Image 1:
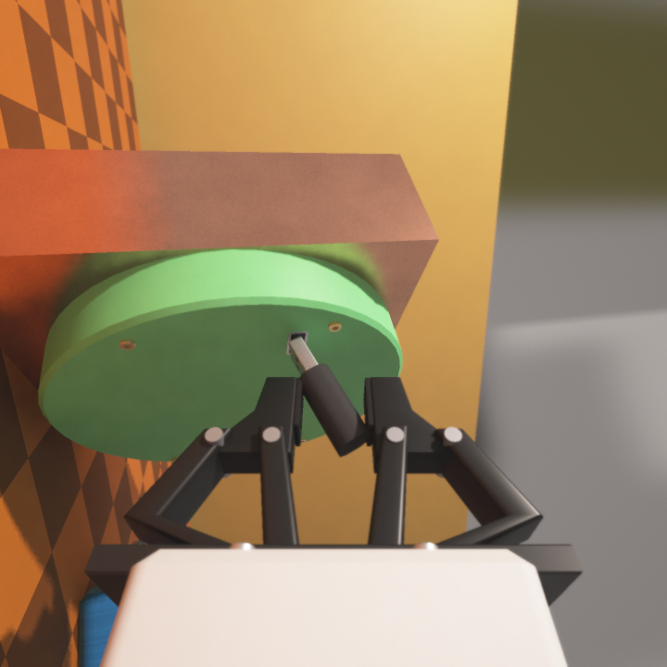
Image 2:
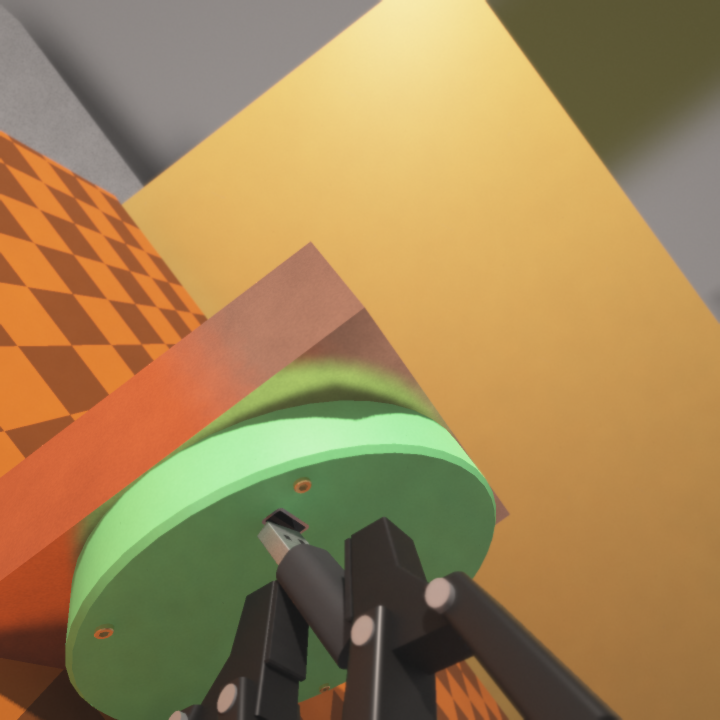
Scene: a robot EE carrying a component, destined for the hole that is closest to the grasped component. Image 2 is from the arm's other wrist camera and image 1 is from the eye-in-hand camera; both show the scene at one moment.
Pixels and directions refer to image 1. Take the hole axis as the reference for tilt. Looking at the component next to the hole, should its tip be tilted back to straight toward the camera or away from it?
Its tip should be tilted back away from the camera.
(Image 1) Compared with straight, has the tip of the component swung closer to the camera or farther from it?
closer
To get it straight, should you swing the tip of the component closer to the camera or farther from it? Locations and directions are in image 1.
farther
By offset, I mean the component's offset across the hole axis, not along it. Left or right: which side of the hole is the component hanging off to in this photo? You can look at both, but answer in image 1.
left
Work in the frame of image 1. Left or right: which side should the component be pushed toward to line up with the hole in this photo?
right
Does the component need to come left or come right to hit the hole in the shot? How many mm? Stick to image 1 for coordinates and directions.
Right, 1 mm
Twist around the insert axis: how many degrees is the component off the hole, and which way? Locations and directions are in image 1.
9°, counterclockwise
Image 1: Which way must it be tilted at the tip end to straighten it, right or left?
right
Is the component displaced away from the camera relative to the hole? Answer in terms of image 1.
No
